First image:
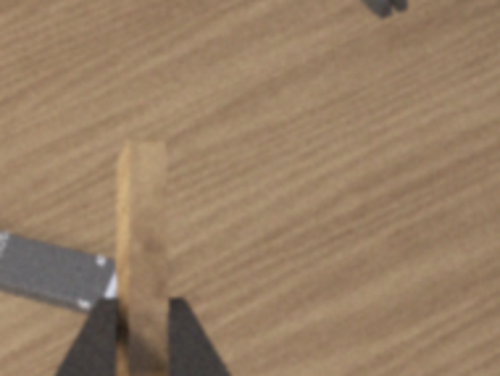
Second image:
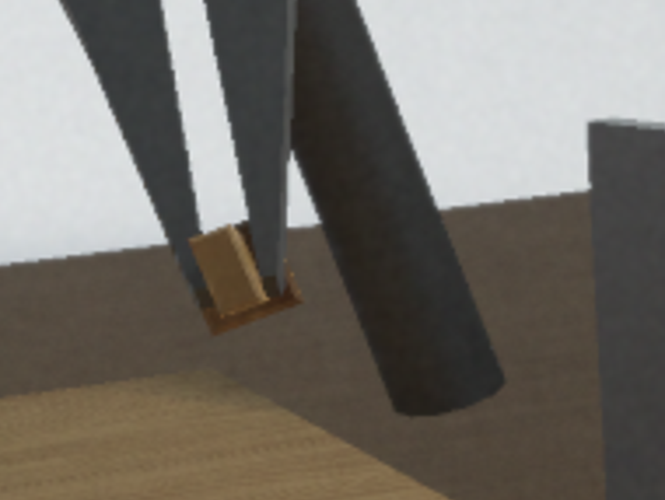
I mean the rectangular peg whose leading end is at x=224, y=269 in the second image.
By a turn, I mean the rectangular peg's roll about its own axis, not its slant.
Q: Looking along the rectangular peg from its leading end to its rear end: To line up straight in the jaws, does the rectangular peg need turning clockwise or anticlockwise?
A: Clockwise
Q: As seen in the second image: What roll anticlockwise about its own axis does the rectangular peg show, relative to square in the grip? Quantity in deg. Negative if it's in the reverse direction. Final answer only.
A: 11
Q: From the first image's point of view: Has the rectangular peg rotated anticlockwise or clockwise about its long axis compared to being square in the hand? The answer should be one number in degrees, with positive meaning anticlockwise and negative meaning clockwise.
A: -11
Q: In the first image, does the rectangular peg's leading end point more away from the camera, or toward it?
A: Away
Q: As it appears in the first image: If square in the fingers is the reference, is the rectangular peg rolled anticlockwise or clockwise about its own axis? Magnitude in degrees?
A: Clockwise, 11 deg
